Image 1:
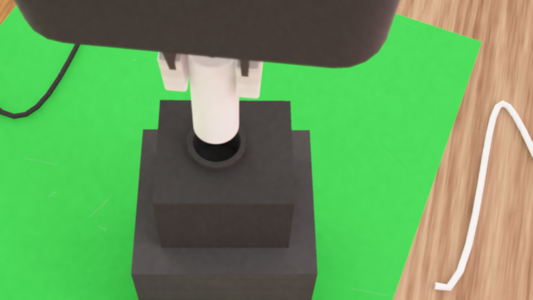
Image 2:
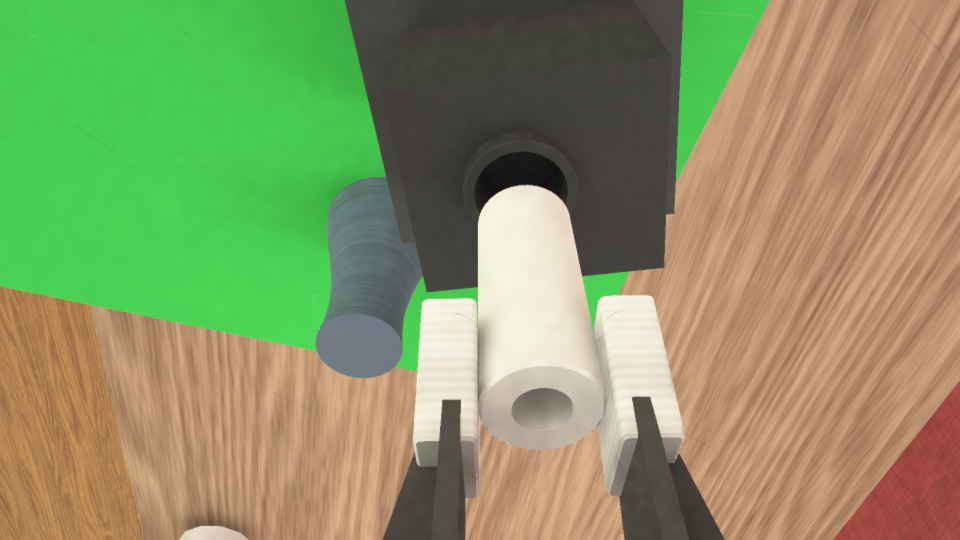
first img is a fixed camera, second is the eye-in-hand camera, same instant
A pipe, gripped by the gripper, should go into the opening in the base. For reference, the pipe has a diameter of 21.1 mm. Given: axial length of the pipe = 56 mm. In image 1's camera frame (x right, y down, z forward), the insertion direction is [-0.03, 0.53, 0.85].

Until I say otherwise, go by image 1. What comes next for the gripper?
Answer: It's lined up and straight, so push it straight in.
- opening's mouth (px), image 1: [216, 141]
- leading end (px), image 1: [216, 124]
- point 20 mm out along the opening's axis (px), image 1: [215, 118]
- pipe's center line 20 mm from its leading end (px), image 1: [215, 99]
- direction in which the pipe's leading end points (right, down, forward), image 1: [-0.03, 0.53, 0.85]
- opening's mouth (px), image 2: [521, 194]
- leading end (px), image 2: [524, 225]
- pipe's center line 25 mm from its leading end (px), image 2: [530, 292]
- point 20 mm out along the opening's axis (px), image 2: [525, 238]
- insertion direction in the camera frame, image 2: [0.00, -0.59, 0.81]
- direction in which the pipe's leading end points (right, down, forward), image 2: [0.00, -0.59, 0.81]
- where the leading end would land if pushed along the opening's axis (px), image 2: [521, 194]
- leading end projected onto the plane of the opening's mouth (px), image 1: [216, 141]
